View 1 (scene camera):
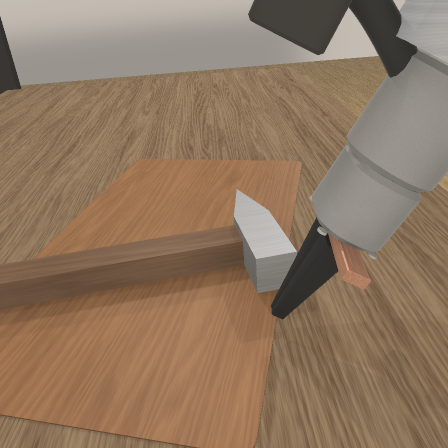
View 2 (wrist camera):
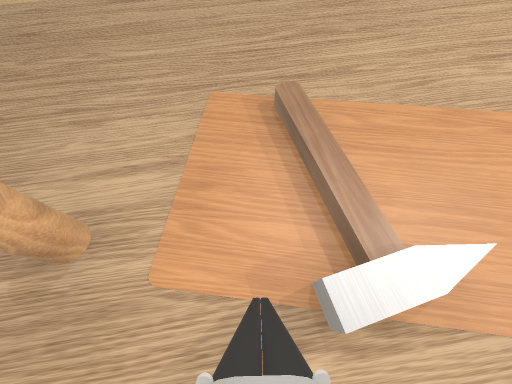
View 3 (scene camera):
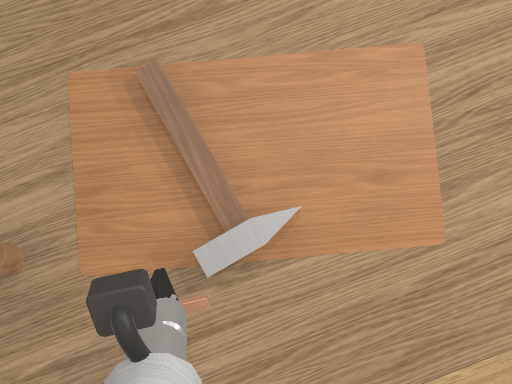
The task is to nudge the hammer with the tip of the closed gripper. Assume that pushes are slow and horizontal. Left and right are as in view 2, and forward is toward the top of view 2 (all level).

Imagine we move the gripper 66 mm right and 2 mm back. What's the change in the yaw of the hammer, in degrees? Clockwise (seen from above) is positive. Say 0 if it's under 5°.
-18

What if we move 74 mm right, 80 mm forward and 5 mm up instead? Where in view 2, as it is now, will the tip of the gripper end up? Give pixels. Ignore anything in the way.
[359, 183]

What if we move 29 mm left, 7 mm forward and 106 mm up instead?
[106, 250]

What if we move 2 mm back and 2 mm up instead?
[260, 307]

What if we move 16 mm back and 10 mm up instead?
[260, 336]

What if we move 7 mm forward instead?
[260, 290]
